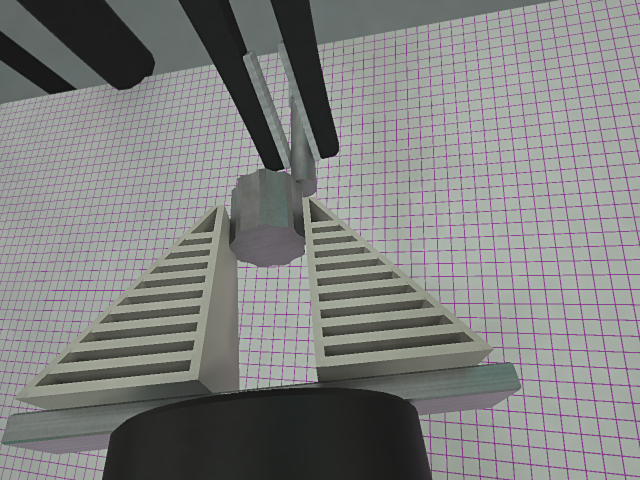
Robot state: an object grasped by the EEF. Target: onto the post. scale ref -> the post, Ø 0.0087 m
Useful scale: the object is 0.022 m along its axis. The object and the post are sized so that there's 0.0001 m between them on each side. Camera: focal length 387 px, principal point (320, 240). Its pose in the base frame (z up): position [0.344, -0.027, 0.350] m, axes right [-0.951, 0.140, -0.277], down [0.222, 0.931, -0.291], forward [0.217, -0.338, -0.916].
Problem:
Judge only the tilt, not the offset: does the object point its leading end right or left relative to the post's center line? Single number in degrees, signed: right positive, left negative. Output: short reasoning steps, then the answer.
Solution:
Leading end at (267, 193)
20 mm back along its center line: (268, 242)
If it were straight, that would be at (265, 240)
The difference has a component of 3.3 px right
At about 3.31 px/mm, that's 3.3 / 3.31 = 1.0 mm
Its rear end leans asin(1.0 / 20) = 3° that way, so its leading end points left
Final answer: -3

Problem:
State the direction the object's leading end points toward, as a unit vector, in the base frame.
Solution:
[0.03, -0.97, -0.25]

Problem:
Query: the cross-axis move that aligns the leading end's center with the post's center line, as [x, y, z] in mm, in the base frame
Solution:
[-11.9, 0.9, -2.8]

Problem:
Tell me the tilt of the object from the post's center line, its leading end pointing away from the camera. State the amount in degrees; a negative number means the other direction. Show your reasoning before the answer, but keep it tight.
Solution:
Leading end at (267, 193)
20 mm back along its center line: (268, 242)
If it were straight, that would be at (265, 240)
The difference has a component of 1.9 px away from the camera
At about 1.99 px/mm, that's 1.9 / 1.99 = 1.0 mm
Its rear end leans asin(1.0 / 20) = 3° that way, so its leading end points toward the camera
Final answer: -3

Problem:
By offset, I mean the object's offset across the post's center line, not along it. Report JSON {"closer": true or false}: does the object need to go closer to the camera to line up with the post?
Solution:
{"closer": true}

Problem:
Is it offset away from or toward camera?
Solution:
Away

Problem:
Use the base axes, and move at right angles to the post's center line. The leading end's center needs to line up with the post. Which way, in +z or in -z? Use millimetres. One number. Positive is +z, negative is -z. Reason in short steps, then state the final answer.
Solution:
Move right ≈ 12.1 mm, along [-0.93, 0.12, -0.36]
Move away from the camera ≈ -1.7 mm, along [0.38, 0.29, -0.88]
z: 12.1 × -0.36 + -1.7 × -0.88 = -2.9 mm
Final answer: -2.9

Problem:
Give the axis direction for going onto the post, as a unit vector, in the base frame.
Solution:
[0.00, -0.95, -0.31]

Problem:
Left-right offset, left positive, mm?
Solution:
12.1 mm

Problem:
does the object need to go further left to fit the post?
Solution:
no

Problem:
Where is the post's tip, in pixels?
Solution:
(304, 188)

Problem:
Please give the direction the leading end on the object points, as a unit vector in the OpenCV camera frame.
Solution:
[-0.09, -0.82, 0.56]

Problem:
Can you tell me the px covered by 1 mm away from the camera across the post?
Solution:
2.1

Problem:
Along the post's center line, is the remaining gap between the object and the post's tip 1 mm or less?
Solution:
yes

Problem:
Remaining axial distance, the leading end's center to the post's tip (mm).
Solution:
0.9 mm

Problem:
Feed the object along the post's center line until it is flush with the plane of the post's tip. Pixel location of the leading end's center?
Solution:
(267, 191)

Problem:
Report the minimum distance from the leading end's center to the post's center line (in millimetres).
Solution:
12.2 mm
